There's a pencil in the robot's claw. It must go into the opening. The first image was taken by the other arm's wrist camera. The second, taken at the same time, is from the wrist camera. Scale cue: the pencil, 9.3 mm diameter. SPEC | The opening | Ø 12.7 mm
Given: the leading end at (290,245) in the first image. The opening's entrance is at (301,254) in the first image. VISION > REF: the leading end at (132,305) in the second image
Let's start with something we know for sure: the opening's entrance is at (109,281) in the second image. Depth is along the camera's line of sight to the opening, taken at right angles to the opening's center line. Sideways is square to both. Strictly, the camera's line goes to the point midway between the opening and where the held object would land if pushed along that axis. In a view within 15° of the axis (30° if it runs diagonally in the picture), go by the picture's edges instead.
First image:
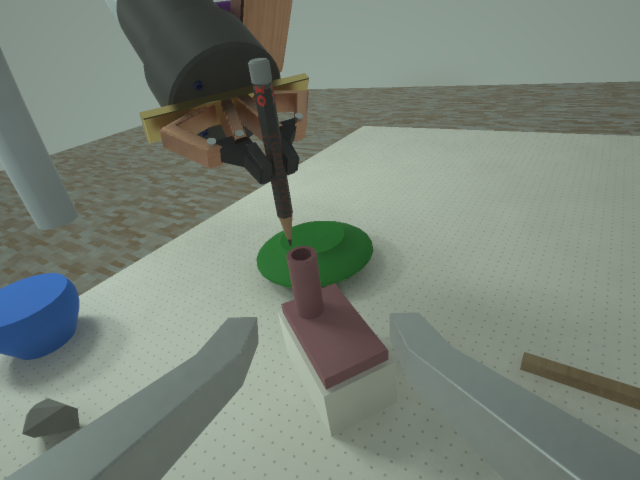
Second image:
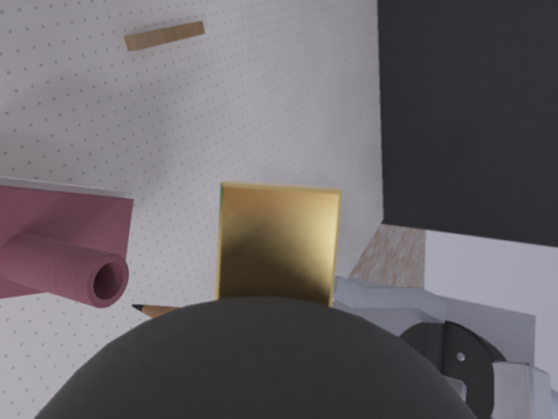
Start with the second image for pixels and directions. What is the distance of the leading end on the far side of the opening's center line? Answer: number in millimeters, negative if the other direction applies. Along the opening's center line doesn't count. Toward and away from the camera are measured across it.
+3.8
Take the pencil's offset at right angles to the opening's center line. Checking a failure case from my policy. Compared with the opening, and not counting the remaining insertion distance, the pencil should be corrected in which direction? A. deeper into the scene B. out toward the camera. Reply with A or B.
B
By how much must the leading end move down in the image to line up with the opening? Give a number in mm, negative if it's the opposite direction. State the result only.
-5.4
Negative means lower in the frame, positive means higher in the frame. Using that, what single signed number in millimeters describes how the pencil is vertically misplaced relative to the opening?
-5.4 mm
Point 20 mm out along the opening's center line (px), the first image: (297,226)
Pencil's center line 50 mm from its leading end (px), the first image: (276,166)
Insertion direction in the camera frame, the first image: [0.10, 0.82, 0.56]
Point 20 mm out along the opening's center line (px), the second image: (154,293)
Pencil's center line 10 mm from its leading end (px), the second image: (156,312)
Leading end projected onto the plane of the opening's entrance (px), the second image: (110,298)
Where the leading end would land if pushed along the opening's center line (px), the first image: (293,259)
